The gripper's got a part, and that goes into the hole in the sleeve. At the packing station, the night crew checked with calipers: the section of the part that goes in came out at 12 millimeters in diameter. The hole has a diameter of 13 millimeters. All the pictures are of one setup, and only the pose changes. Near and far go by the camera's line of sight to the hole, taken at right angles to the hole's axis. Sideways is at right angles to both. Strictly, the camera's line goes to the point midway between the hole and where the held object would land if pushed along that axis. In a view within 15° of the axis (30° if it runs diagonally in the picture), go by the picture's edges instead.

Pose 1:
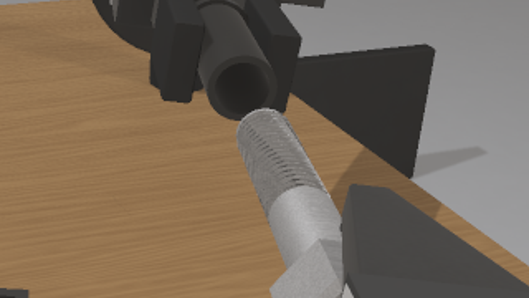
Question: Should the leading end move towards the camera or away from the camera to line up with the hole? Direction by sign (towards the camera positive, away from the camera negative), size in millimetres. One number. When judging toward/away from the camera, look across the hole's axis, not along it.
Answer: 0
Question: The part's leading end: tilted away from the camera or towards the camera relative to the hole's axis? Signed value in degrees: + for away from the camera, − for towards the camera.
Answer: 0.0

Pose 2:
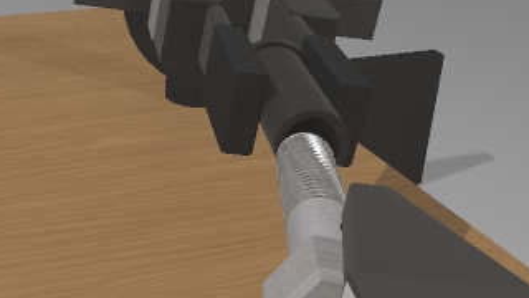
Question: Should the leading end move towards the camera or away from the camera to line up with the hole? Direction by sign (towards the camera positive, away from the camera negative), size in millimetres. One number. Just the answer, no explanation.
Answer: -3
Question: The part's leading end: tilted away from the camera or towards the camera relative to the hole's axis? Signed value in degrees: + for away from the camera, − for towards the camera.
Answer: 9.1

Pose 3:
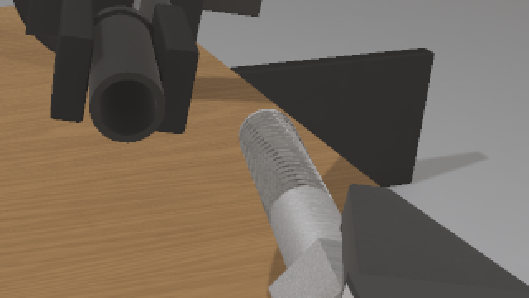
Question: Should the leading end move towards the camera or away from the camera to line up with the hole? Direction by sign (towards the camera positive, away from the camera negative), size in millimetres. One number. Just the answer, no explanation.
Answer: 11
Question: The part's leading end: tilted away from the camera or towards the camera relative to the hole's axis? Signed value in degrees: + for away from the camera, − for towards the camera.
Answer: 0.0

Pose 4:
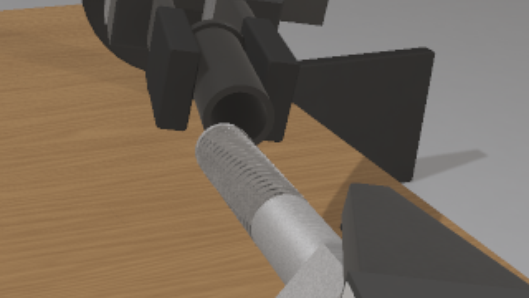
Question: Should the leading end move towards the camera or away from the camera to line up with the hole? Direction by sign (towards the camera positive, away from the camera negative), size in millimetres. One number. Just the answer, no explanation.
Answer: -4

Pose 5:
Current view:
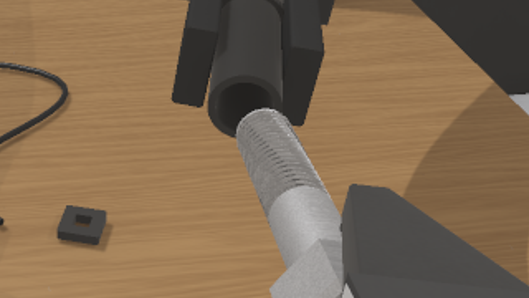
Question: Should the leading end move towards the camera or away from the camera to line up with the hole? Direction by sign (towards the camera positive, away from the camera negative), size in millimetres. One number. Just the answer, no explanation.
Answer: -1
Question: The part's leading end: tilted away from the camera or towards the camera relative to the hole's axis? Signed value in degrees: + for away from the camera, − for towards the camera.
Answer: 7.8

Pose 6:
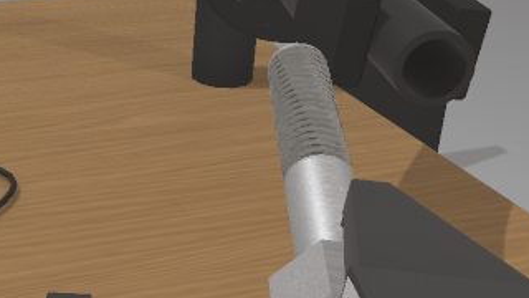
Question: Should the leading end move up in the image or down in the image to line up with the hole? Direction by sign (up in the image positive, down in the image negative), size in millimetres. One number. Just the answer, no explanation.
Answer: -1
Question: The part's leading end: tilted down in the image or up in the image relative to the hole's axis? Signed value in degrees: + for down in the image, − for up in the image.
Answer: -14.0
